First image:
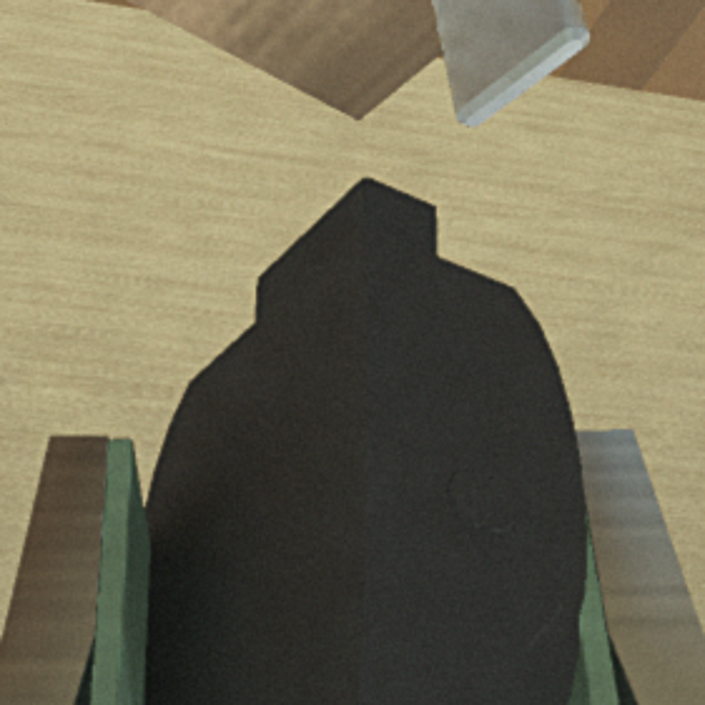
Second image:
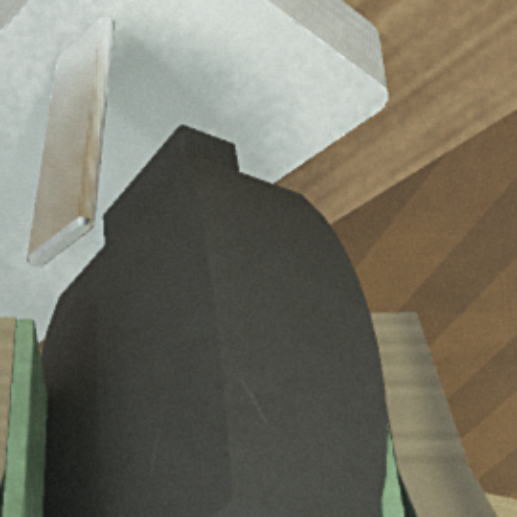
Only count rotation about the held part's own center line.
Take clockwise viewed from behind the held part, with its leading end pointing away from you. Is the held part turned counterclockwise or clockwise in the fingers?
Clockwise
